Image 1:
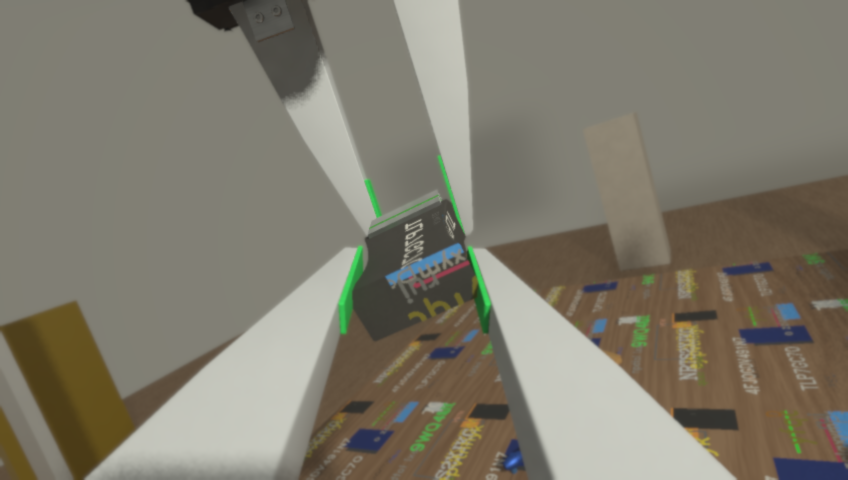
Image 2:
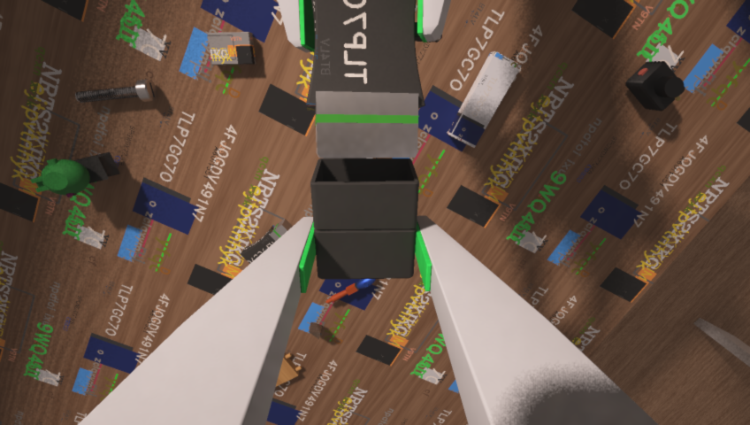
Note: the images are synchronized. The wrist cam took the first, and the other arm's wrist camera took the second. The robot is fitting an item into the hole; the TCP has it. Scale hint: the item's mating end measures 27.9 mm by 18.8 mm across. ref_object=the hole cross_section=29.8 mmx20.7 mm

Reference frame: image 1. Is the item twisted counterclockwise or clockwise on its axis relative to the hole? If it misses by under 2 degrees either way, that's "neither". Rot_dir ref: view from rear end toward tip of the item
counterclockwise
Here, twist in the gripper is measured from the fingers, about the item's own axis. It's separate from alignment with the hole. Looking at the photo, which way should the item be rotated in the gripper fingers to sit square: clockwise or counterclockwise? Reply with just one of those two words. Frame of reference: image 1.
clockwise
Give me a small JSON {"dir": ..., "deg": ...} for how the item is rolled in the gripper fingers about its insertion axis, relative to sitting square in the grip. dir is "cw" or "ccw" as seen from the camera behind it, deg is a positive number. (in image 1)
{"dir": "ccw", "deg": 27}
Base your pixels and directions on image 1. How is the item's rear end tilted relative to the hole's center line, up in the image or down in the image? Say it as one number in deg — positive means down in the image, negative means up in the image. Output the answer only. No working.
17
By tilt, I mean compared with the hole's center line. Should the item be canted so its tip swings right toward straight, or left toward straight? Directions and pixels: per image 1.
Right
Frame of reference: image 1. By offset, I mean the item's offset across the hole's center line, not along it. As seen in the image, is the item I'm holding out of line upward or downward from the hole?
upward
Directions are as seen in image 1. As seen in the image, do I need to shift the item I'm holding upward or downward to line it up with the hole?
downward
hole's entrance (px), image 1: [420, 239]
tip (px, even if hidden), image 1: [415, 225]
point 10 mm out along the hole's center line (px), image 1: [418, 240]
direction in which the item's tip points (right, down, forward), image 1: [-0.02, -0.35, 0.94]
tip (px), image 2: [363, 157]
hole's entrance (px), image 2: [364, 169]
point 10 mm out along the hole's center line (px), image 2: [364, 138]
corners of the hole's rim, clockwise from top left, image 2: [321, 159], [407, 158], [414, 181], [314, 181]
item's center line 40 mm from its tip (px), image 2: [362, 14]
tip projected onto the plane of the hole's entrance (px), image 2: [364, 176]
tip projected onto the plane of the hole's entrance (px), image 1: [416, 224]
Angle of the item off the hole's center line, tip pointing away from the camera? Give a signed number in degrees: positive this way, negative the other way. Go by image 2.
-18
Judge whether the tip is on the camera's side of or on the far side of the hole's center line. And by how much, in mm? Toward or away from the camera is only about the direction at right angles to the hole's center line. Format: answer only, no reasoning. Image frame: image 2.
camera's side, 6.2 mm
